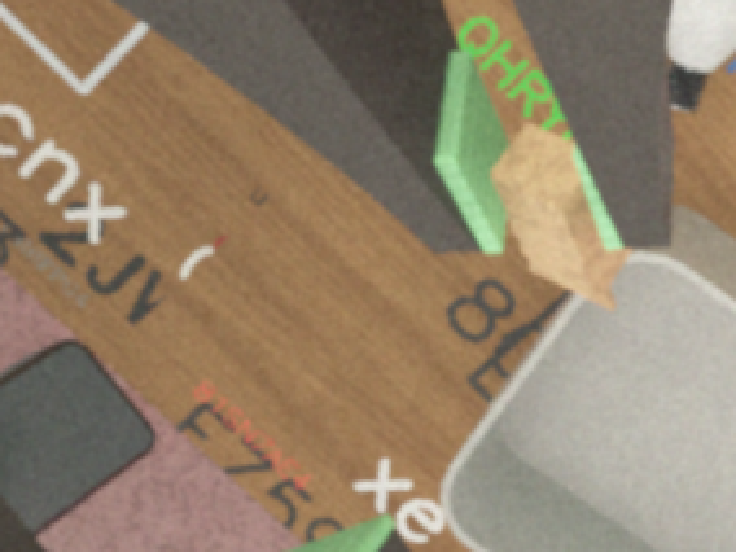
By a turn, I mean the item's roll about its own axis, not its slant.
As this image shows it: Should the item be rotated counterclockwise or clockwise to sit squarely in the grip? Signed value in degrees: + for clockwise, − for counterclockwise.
-28

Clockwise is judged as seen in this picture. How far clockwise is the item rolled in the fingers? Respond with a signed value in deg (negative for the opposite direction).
28

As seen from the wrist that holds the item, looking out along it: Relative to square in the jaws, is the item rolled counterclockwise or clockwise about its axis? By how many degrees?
clockwise, 28°

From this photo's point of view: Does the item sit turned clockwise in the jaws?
yes
